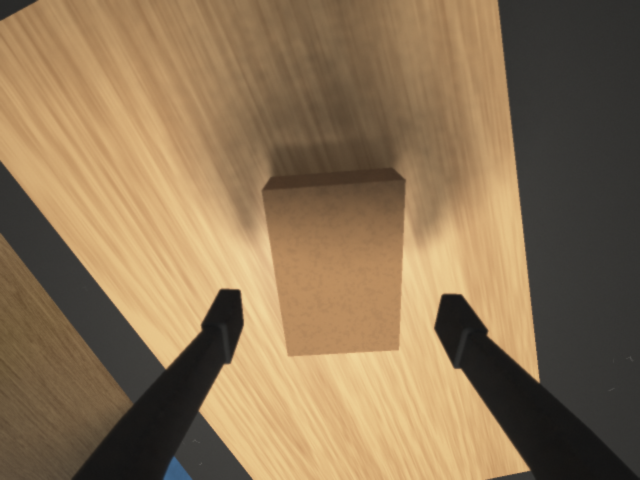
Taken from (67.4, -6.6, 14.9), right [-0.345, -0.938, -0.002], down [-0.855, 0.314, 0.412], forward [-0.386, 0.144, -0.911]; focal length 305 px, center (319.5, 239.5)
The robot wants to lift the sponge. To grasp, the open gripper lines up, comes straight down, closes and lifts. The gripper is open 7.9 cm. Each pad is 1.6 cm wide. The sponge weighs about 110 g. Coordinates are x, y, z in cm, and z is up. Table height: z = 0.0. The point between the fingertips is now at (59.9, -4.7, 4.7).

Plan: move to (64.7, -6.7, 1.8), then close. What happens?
It slips out as the fingers close.

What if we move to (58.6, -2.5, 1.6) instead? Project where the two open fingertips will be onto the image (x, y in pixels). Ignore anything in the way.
(229, 301) and (378, 304)
